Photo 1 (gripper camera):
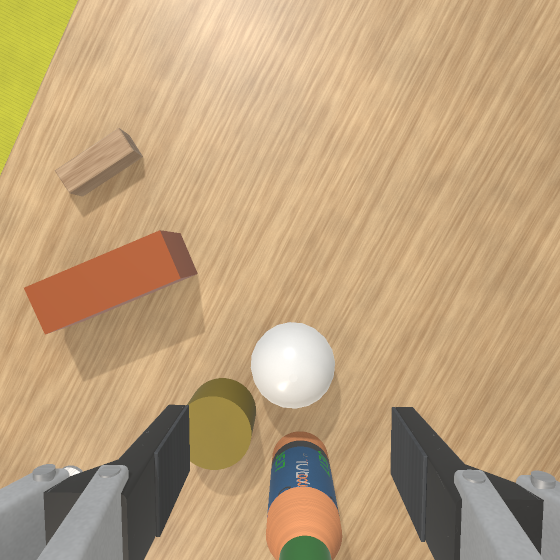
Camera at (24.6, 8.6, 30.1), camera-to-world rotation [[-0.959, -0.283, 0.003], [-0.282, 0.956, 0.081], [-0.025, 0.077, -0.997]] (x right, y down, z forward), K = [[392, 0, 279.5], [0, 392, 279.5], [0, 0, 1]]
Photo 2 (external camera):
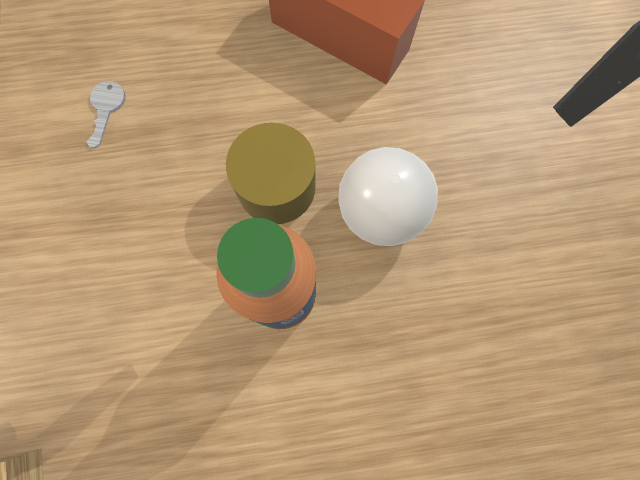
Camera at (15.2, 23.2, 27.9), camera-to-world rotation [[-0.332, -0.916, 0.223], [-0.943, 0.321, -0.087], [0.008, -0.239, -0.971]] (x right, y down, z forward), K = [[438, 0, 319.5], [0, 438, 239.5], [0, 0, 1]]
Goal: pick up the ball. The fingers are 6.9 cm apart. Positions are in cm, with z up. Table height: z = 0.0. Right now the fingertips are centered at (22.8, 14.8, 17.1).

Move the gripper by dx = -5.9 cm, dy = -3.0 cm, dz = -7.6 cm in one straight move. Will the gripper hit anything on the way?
No.
